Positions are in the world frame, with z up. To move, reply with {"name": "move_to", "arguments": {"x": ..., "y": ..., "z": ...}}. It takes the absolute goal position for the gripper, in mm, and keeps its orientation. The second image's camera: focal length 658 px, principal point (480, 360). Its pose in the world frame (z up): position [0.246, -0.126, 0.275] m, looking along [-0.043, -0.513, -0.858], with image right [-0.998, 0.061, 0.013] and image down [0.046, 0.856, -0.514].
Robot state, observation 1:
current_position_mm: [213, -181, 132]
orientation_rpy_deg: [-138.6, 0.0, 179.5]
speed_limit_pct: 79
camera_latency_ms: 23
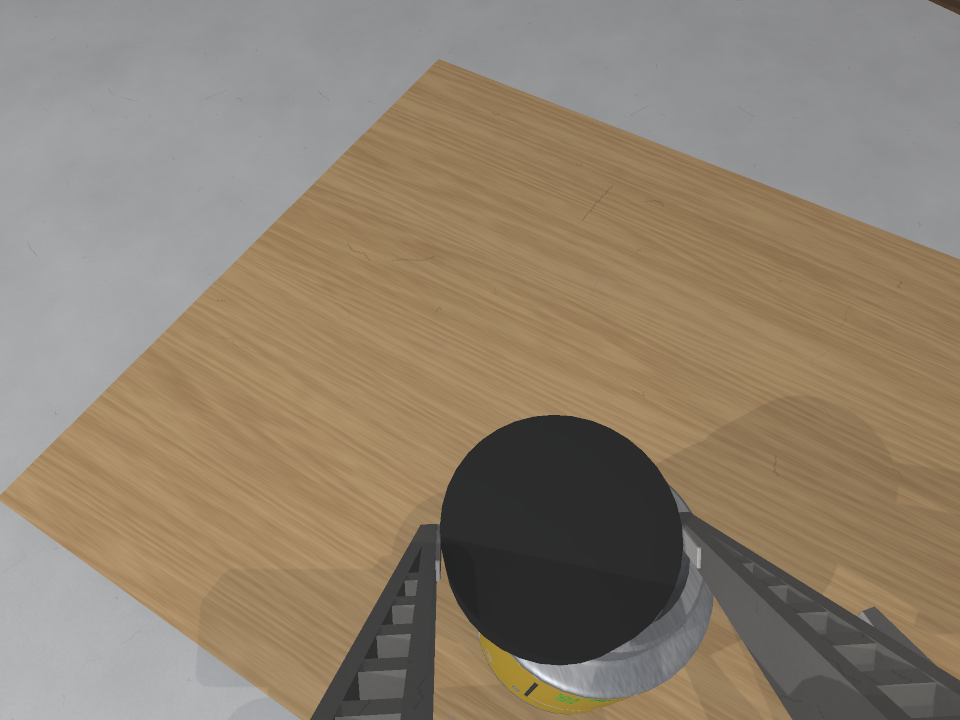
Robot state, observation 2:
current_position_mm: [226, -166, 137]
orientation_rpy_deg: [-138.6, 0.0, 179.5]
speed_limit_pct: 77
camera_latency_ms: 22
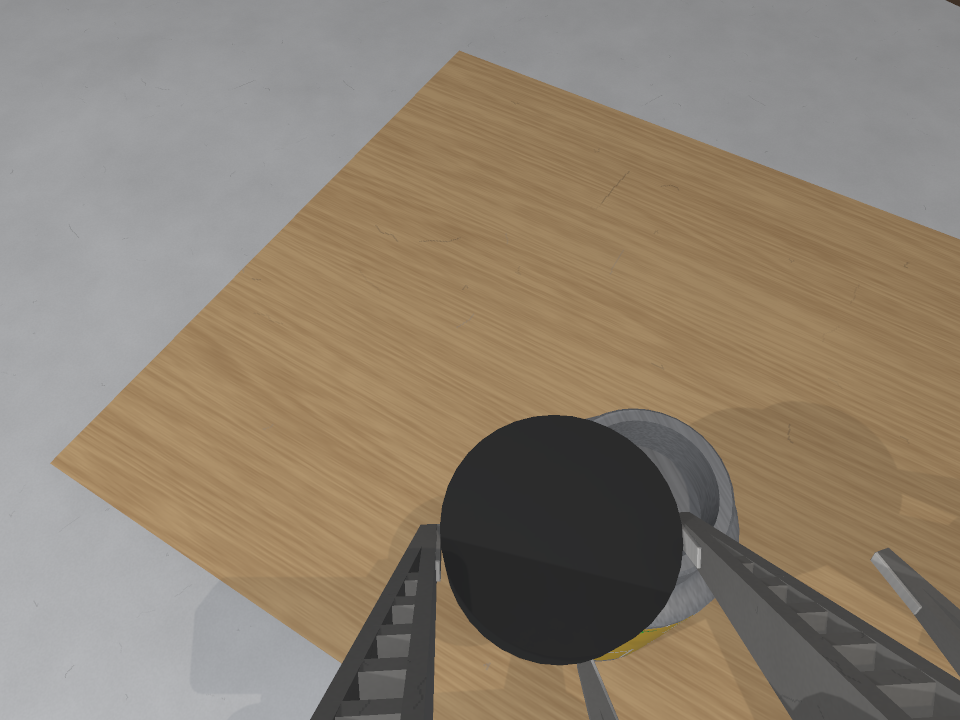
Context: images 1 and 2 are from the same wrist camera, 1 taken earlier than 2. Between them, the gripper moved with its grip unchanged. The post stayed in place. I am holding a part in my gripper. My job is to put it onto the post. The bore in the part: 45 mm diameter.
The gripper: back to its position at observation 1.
{"name": "move_to", "arguments": {"x": 213, "y": -181, "z": 132}}

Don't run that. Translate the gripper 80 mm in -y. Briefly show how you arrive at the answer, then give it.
Now at [226, -166, 137]
Move by [0, -80, 0]
x: 226 + 0 = 226
y: -166 - 80 = -246
z: 137 + 0 = 137
=> {"name": "move_to", "arguments": {"x": 226, "y": -246, "z": 137}}
